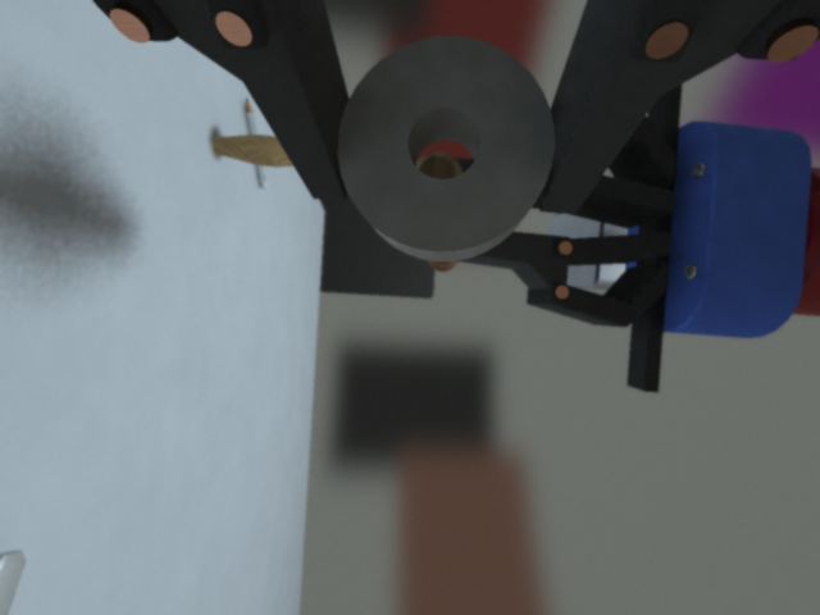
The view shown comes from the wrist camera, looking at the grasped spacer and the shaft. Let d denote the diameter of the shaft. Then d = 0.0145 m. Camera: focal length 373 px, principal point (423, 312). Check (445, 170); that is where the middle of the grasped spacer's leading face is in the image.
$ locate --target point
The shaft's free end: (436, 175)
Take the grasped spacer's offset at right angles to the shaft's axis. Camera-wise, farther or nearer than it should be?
Nearer
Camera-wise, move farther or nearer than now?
Farther
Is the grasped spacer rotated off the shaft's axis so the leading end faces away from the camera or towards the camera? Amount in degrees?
1 degree towards
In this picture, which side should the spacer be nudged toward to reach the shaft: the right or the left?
It should be nudged toward the left.
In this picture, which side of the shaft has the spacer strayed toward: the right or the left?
It has strayed toward the right.
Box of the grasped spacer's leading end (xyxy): [355, 79, 538, 261]
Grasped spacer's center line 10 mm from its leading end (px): (444, 152)
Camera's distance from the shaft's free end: 10.8 cm
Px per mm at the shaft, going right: 3.7
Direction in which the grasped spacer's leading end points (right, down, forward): [0.08, 0.01, 1.00]
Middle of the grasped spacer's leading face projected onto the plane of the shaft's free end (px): (445, 179)
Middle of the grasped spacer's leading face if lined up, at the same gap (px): (435, 166)
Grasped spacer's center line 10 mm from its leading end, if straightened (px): (444, 153)
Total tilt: 1 degree
